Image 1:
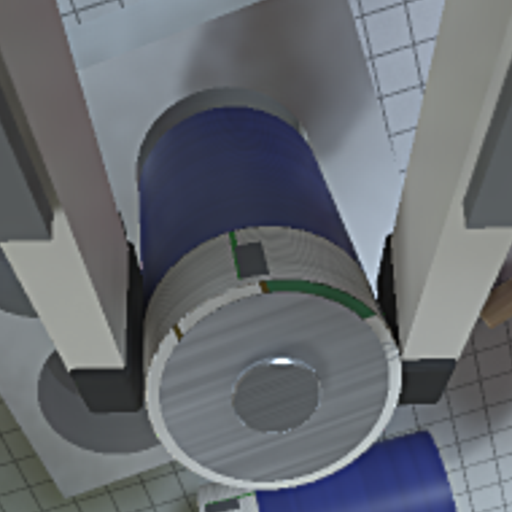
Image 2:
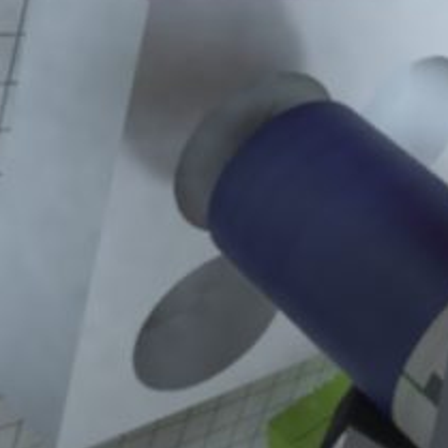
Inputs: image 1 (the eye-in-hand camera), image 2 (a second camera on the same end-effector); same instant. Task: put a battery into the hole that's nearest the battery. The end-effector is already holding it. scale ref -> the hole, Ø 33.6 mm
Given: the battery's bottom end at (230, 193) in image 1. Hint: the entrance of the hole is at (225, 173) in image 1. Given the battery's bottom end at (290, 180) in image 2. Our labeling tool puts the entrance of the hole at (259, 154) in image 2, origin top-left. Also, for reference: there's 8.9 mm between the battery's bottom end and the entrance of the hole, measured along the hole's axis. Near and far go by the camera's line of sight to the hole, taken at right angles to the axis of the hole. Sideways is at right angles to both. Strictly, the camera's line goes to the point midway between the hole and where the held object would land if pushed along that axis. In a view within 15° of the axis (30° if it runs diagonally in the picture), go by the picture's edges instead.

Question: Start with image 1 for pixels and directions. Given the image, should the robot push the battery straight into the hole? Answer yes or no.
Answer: Yes. It's lined up and straight, so slide it straight in.
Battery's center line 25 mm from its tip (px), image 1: (245, 259)
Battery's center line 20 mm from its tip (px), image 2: (363, 245)
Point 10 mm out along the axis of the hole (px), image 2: (293, 184)
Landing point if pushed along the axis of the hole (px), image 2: (259, 154)
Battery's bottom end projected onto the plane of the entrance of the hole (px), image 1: (226, 173)
